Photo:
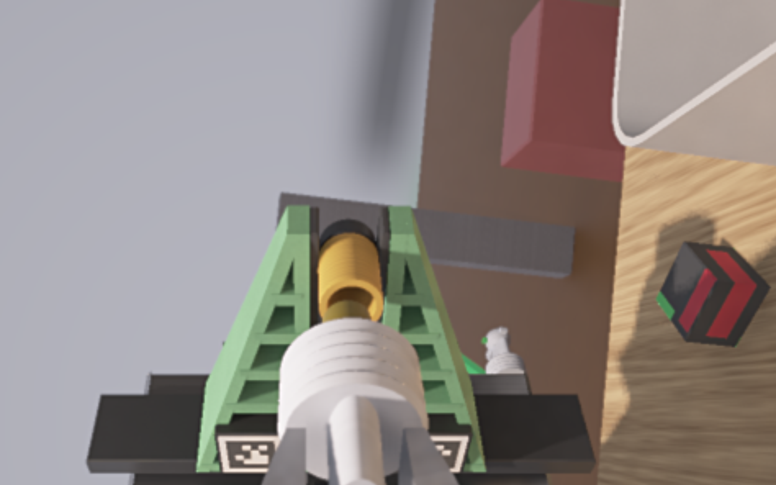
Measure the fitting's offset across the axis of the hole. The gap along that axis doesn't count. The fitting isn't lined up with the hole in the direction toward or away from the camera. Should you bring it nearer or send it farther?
Farther

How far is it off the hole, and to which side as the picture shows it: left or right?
0.9 mm to the left

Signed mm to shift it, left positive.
-0.9 mm

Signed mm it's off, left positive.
0.9 mm
